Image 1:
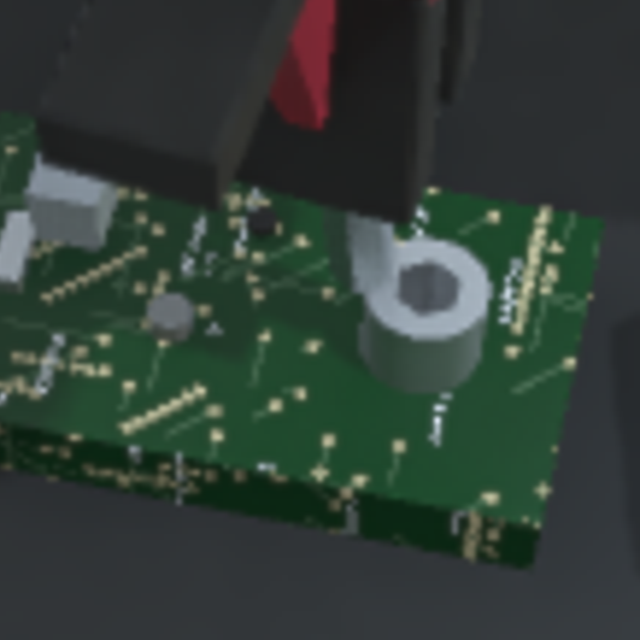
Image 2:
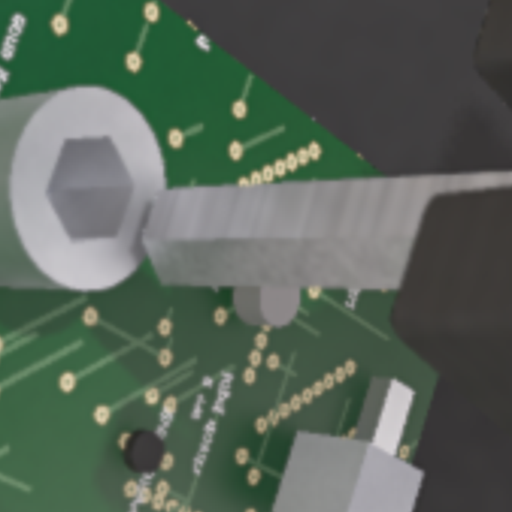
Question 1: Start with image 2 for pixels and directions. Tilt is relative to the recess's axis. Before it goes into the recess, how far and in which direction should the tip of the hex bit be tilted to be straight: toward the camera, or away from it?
8° away from the camera
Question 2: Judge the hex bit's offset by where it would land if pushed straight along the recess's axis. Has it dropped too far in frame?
Yes
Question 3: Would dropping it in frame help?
No
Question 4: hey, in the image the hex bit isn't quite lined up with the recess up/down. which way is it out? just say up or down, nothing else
down
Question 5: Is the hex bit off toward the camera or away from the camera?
away from the camera
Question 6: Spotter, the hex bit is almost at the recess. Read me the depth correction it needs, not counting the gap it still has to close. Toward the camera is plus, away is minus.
+6 mm
